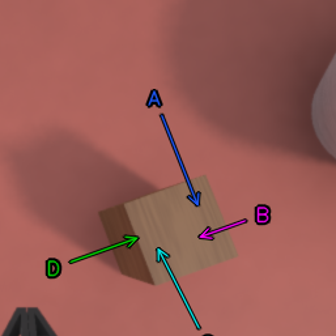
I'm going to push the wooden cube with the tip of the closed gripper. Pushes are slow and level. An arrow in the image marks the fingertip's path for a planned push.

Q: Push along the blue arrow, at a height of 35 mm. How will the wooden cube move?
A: It slides, and turns clockwise by about 40° (seen from above).
